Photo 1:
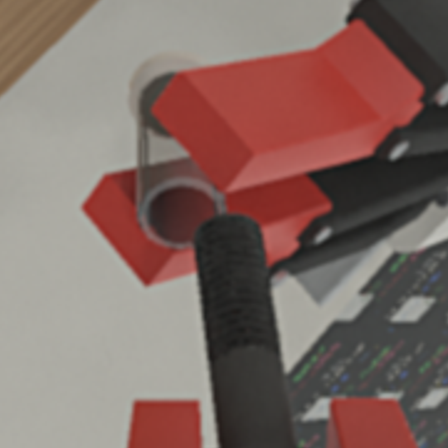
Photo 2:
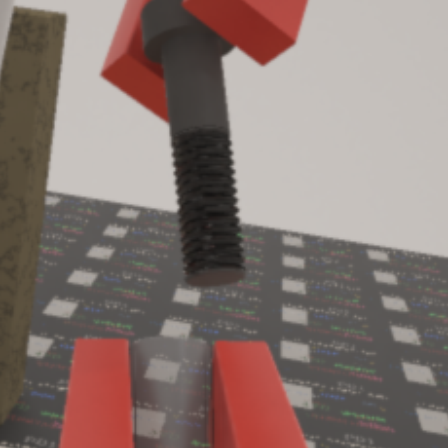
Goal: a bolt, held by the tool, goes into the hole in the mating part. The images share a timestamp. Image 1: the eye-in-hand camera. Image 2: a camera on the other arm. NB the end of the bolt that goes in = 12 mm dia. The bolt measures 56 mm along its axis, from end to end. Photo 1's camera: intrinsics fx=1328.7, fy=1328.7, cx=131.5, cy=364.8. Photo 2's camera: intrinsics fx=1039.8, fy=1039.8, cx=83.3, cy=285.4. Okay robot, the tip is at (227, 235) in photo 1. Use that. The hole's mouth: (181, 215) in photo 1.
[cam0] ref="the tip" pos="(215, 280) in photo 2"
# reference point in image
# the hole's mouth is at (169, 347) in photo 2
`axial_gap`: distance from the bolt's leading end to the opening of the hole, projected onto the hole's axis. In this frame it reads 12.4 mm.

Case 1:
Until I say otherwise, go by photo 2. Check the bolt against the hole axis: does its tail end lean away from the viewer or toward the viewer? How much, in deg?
8 deg toward
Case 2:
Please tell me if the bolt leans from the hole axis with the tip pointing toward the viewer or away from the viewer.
Away
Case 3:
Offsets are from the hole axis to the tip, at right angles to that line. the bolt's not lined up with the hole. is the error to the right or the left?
to the right
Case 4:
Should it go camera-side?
No.
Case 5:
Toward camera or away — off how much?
2.3 mm toward the camera.
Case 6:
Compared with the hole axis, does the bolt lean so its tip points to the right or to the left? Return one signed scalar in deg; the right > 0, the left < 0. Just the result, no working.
5
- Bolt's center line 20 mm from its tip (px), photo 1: (240, 329)
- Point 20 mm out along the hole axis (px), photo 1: (185, 291)
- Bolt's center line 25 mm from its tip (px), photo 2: (202, 153)
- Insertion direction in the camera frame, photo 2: [-0.02, 0.94, -0.35]
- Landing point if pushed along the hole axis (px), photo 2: (217, 343)
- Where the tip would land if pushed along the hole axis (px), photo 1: (223, 189)
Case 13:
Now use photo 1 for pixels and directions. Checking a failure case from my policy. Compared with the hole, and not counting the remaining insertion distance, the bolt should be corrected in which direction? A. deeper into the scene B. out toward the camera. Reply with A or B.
A
